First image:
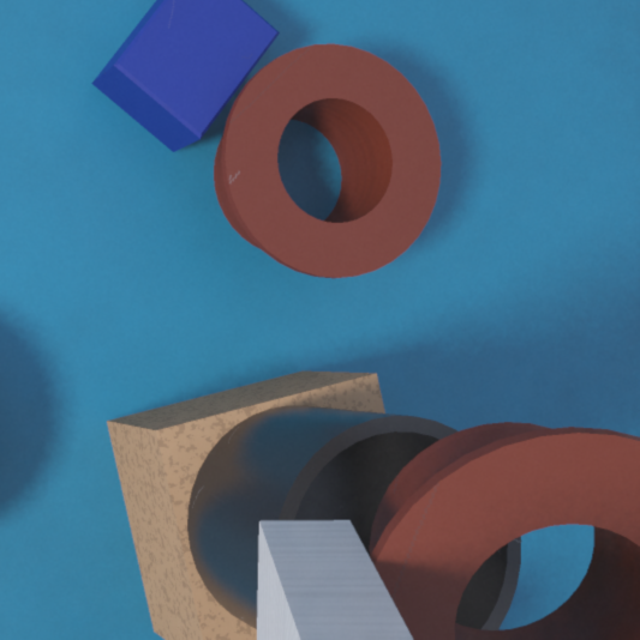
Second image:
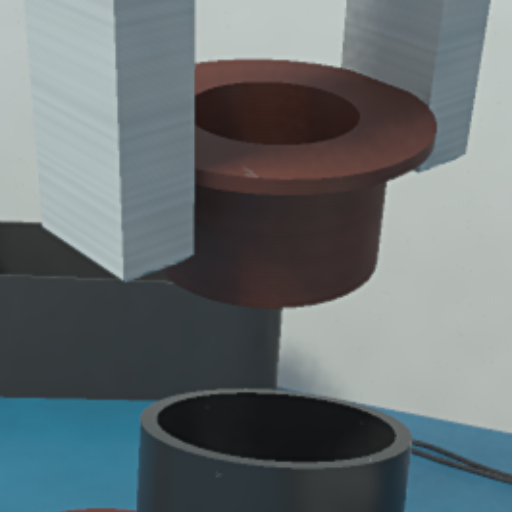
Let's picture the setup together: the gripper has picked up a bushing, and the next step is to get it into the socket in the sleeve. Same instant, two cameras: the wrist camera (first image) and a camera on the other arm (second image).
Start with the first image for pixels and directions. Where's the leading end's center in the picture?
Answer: [499, 545]
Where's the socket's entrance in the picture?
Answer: [401, 552]
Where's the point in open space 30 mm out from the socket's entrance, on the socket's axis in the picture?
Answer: [527, 592]
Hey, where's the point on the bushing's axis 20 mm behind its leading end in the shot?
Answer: [560, 620]
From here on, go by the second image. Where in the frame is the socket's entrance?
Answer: [276, 423]
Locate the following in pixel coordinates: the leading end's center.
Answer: [265, 250]
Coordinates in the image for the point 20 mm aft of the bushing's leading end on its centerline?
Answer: [272, 117]
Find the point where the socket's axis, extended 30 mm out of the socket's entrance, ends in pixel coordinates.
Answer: [291, 218]
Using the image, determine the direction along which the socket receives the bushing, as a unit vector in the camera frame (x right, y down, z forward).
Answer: [-0.07, 0.97, 0.22]
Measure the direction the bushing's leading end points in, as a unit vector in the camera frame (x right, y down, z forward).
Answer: [-0.04, 0.83, 0.56]
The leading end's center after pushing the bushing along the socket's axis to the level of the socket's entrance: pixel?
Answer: [253, 415]
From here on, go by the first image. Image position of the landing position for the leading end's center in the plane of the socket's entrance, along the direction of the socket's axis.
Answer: [399, 519]
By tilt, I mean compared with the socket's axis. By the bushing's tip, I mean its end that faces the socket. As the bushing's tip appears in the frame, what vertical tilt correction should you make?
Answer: Tip tilted down
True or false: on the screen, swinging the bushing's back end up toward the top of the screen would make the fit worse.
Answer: False
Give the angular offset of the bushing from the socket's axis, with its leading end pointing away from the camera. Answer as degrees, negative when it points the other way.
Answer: 10
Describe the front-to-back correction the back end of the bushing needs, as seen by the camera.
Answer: Leaning away from the camera
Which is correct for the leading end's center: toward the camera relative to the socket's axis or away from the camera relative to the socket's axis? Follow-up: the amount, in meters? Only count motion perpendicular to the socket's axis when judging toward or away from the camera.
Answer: toward, 0.0016 m
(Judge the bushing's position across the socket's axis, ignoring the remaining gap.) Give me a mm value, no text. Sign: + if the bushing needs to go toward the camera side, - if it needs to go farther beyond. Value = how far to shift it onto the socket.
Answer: -1.6
